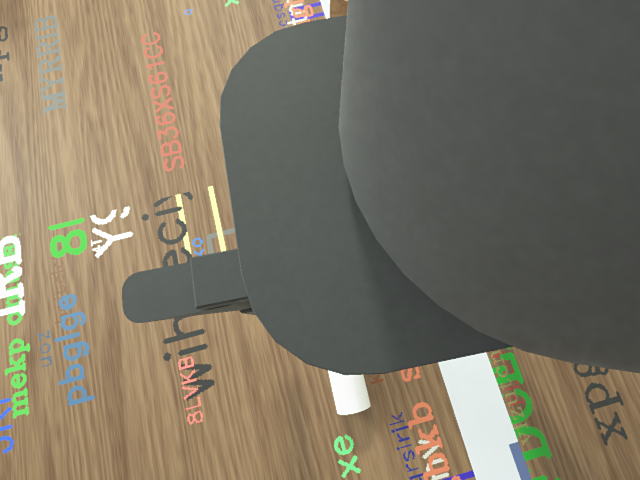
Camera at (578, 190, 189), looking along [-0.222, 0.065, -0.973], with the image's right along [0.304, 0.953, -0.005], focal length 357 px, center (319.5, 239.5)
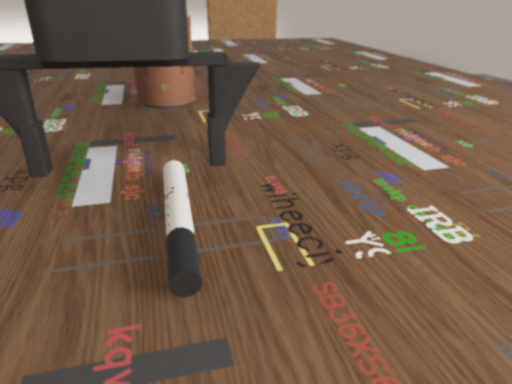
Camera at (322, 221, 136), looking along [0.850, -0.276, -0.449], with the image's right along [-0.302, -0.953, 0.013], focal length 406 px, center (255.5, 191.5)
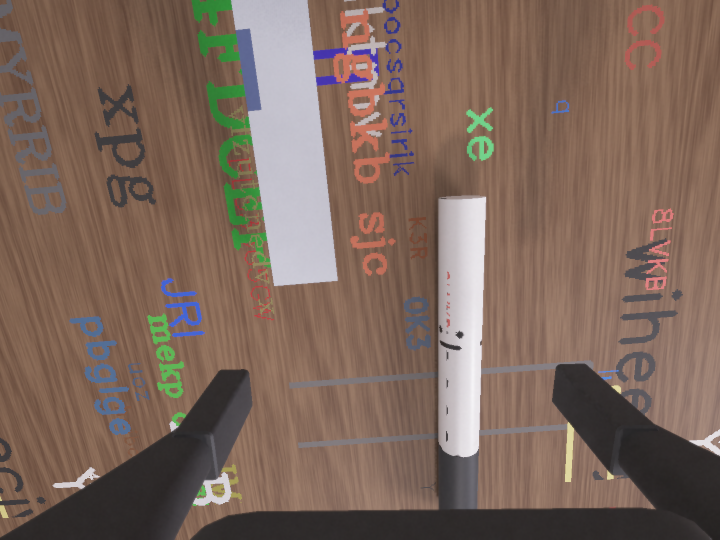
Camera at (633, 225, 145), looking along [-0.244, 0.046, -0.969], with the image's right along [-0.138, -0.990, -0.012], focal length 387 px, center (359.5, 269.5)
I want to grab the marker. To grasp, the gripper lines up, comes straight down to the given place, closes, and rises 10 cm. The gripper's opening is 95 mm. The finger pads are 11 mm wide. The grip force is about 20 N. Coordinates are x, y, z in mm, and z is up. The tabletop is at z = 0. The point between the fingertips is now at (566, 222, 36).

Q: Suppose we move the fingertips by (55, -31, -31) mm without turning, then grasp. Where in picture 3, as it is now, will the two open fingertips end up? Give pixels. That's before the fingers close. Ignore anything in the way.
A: (327, 194) and (596, 187)

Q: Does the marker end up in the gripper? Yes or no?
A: Yes

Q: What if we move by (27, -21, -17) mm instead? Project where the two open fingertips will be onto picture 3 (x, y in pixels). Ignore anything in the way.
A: (309, 284) and (592, 278)

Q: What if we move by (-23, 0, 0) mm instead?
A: (265, 450) and (554, 447)
